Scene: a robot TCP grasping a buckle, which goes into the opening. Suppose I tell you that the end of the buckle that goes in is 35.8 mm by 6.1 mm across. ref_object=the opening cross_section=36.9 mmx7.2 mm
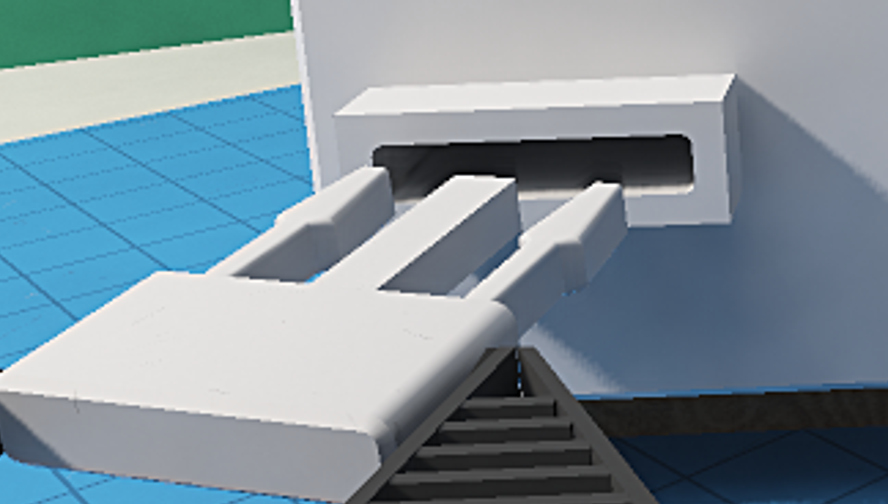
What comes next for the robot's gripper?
Tilt the buckle's tail end 16° right and 6° up in the image, pivoting on its leading end. Move the buckle 2.3 mm right. Then push it straight in.

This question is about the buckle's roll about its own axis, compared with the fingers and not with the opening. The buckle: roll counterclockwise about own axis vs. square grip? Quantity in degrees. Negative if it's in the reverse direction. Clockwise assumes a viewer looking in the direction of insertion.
+1
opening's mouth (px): (534, 169)
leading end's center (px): (492, 200)
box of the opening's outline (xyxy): [370, 133, 695, 205]
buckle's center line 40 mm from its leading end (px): (256, 388)
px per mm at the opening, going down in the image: 8.3
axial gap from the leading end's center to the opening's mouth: 9.9 mm
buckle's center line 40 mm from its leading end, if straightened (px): (371, 348)
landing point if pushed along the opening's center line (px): (514, 173)
